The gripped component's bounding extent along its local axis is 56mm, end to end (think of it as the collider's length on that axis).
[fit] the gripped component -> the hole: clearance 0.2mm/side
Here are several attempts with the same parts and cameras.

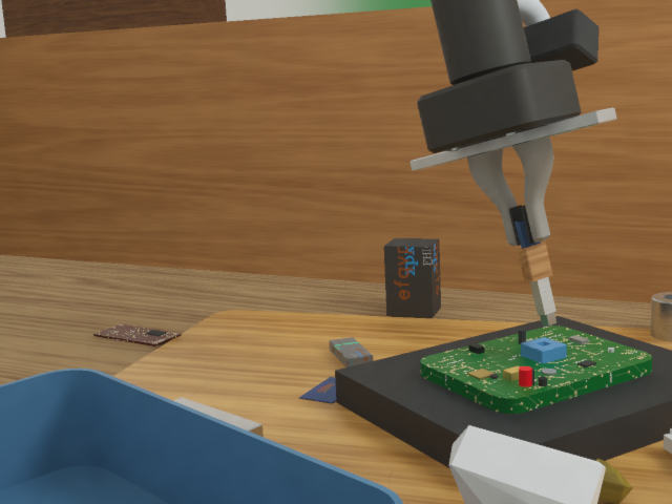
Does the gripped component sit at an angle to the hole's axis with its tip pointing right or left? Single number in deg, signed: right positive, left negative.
13
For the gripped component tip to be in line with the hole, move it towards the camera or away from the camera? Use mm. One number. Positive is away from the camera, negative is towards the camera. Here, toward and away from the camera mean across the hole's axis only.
3
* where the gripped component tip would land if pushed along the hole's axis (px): (549, 345)

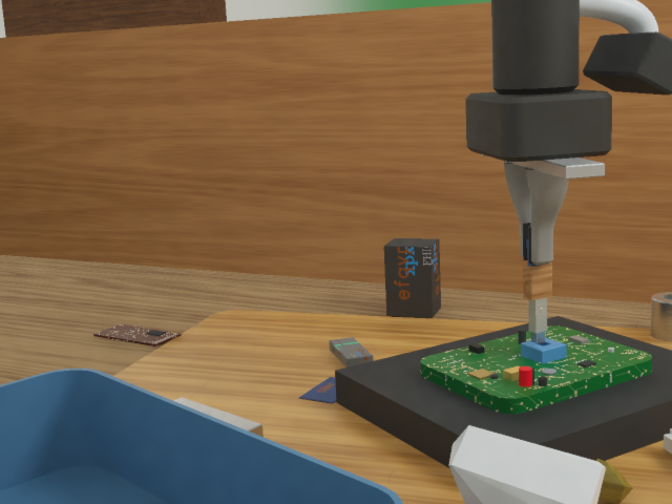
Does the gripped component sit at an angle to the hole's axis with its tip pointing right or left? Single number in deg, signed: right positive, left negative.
0
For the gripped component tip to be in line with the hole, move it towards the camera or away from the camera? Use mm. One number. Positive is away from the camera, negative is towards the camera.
-3
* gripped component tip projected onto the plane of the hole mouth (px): (538, 341)

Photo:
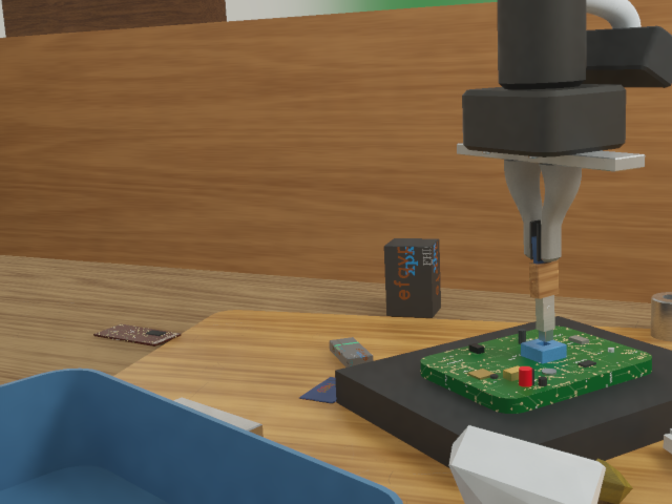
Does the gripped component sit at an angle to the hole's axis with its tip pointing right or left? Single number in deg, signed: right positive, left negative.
2
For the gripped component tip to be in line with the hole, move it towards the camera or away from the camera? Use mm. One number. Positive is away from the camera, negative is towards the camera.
3
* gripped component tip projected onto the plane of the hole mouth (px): (546, 345)

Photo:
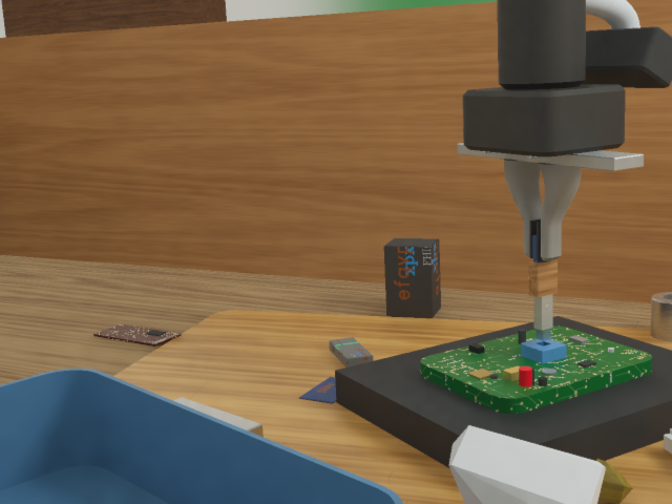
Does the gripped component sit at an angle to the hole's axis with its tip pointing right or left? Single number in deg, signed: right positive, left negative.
0
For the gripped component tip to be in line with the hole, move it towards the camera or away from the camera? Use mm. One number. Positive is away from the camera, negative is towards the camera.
0
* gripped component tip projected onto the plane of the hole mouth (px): (543, 343)

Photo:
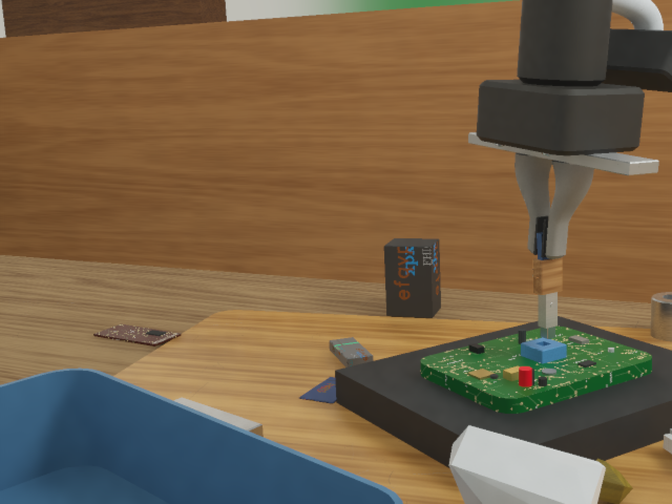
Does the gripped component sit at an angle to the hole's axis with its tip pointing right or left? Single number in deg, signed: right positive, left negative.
0
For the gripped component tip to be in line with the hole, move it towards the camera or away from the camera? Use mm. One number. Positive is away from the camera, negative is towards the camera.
3
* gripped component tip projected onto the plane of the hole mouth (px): (547, 345)
